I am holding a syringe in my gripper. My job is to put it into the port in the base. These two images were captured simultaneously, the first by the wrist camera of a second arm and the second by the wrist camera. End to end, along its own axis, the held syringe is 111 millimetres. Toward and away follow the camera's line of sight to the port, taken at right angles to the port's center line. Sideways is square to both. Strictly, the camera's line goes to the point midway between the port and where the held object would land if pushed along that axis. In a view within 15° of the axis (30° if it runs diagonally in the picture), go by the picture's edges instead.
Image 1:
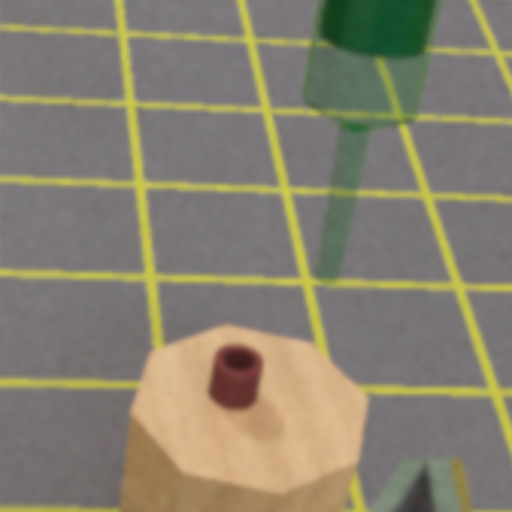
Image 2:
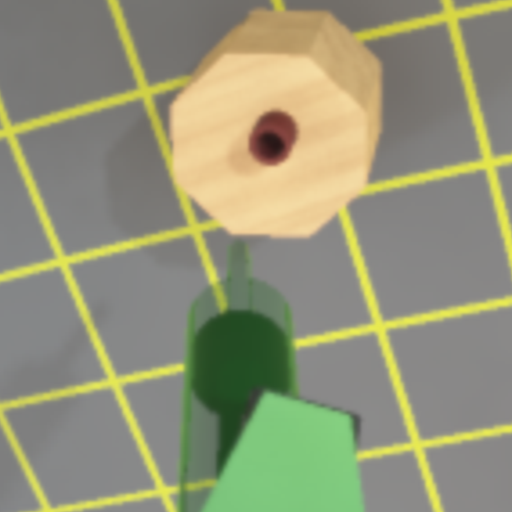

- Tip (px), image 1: [326, 279]
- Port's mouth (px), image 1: [238, 360]
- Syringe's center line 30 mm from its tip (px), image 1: [367, 62]
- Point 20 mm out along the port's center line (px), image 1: [258, 249]
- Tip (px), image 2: [239, 249]
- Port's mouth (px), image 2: [269, 145]
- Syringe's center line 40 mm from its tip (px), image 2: [240, 381]
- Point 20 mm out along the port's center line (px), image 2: [247, 194]
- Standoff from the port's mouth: 18.8 mm
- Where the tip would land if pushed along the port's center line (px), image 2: [260, 199]
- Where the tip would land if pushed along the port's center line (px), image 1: [303, 382]
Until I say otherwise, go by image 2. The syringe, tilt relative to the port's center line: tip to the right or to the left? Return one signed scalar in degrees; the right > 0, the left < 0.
-9.5
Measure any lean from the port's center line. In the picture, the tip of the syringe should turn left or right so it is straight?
right
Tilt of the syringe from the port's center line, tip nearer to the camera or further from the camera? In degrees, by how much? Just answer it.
Further, 5.7°
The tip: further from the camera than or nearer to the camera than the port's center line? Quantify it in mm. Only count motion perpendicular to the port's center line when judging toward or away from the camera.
Further, 9.7 mm
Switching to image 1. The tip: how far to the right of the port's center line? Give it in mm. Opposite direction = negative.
9.7
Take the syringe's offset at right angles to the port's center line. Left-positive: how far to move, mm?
9.7 mm
